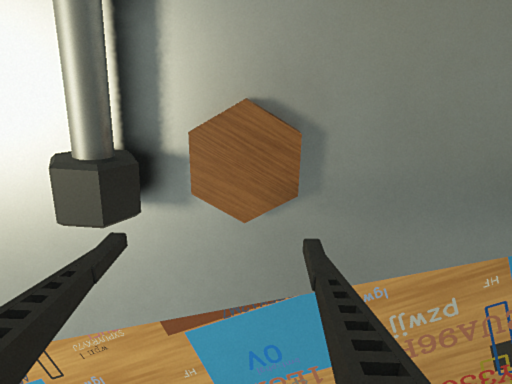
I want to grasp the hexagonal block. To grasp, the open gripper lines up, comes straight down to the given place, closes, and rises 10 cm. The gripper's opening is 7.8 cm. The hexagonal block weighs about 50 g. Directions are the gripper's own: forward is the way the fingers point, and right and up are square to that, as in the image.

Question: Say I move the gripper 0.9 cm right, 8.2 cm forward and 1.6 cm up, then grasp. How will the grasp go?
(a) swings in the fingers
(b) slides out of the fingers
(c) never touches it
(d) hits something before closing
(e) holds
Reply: e
